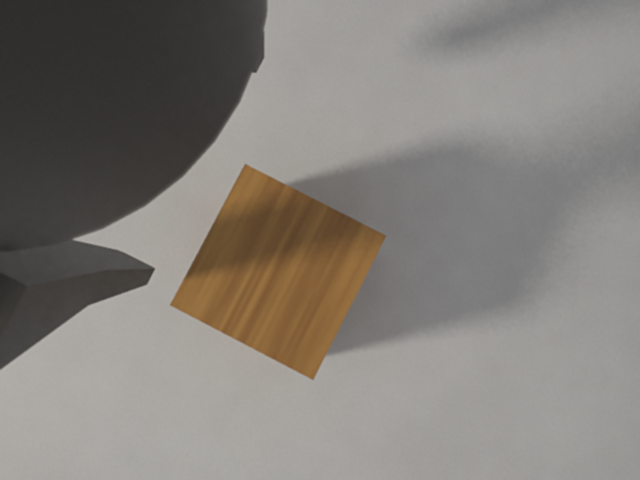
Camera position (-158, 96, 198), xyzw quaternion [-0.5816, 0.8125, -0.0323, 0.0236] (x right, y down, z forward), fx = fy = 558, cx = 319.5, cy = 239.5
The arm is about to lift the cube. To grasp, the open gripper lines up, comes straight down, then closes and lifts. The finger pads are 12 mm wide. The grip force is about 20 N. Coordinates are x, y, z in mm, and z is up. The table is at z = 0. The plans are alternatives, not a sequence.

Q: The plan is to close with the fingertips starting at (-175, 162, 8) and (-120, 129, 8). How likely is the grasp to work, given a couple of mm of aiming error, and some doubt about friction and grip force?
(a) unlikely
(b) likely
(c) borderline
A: a

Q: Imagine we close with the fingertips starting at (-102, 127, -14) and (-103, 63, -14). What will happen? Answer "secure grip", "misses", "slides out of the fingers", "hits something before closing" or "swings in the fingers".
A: hits something before closing

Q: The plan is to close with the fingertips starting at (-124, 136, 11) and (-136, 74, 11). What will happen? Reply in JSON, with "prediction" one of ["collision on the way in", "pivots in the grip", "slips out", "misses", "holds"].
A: {"prediction": "slips out"}

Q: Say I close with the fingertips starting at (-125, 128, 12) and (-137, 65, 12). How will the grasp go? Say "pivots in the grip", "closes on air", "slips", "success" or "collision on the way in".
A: slips

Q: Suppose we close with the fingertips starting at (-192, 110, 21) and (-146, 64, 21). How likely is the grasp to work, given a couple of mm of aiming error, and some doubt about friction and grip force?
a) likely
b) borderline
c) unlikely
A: a

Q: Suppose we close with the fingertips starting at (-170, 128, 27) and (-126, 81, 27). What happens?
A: It's held firmly, and lifts cleanly.

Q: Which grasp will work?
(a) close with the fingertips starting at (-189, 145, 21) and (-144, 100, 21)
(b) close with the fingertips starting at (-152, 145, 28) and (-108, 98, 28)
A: (b)

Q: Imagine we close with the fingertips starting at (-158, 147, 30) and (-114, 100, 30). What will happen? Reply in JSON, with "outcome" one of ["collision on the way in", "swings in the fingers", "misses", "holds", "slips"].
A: {"outcome": "holds"}

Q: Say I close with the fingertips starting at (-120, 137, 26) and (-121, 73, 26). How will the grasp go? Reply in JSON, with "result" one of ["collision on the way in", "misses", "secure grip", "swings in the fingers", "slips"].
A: {"result": "slips"}

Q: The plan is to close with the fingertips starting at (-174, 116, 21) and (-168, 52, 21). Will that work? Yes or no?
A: No
